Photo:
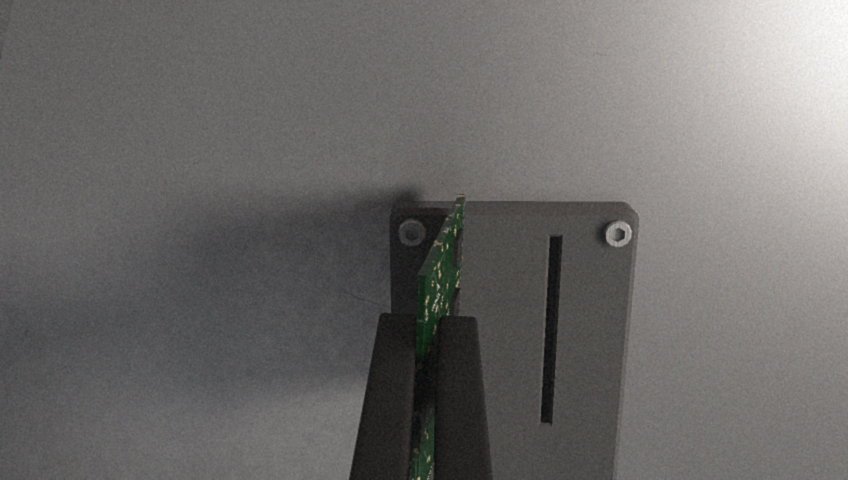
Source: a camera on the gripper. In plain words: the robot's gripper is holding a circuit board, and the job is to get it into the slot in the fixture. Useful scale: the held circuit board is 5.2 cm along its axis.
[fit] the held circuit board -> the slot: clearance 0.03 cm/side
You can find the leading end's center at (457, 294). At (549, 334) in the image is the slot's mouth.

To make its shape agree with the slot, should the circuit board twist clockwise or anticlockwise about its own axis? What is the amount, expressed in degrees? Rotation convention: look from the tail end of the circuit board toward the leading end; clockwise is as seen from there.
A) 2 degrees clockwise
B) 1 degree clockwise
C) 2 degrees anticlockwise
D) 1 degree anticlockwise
C
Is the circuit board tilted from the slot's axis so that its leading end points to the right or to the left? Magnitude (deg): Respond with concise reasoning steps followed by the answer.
Leading end at (457, 294)
50 mm back along its center line: (418, 400)
If it were straight, that would be at (461, 401)
The difference has a component of 42.0 px to the left
At about 5.54 px/mm, that's 42.0 / 5.54 = 7.6 mm
Its tail end leans asin(7.6 / 50) = 9° that way, so its leading end points to the right
Answer: right, 9 degrees
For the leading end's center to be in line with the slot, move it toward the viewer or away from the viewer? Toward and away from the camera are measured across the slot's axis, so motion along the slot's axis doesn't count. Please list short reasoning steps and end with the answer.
Leading end at (457, 294), slot at (549, 334)
Gap along the axis ≈ 2.6 mm
Pushed straight in, it lands at (456, 290)
Its miss has a component of 59.5 px toward the viewer
Scale that way ≈ 3.74 px/mm
Offset = 59.5 / 3.74 = 15.9 mm
Answer: away
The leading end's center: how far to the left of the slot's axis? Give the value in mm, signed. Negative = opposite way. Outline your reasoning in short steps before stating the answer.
Leading end at (457, 294), slot at (549, 334)
Gap along the axis ≈ 2.6 mm
Pushed straight in, it lands at (456, 290)
Its miss has a component of 83.7 px to the left
Scale that way ≈ 4.1 px/mm
Offset = 83.7 / 4.1 = 20.4 mm
Answer: 20.4
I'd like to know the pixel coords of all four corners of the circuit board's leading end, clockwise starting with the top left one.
(458, 195), (465, 196), (455, 384), (448, 383)
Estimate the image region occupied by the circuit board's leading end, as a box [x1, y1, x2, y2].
[448, 195, 465, 384]
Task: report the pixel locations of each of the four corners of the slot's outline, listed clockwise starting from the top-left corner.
(550, 237), (559, 237), (549, 424), (540, 424)
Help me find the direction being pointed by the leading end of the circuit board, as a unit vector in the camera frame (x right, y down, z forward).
[0.18, -0.32, 0.93]
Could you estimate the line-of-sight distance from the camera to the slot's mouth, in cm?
19.8 cm
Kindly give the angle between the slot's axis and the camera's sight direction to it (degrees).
27 degrees
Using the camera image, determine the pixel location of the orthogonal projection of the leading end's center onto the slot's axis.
(551, 339)
